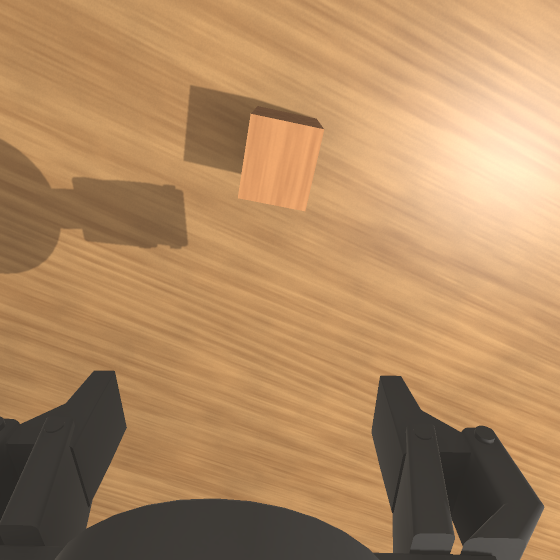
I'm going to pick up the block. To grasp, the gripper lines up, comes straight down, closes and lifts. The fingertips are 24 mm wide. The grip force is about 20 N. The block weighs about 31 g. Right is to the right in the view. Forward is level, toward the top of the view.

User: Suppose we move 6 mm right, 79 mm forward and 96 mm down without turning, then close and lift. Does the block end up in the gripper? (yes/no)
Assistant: yes

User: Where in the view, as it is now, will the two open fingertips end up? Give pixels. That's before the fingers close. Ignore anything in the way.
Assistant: (181, 107) and (364, 109)
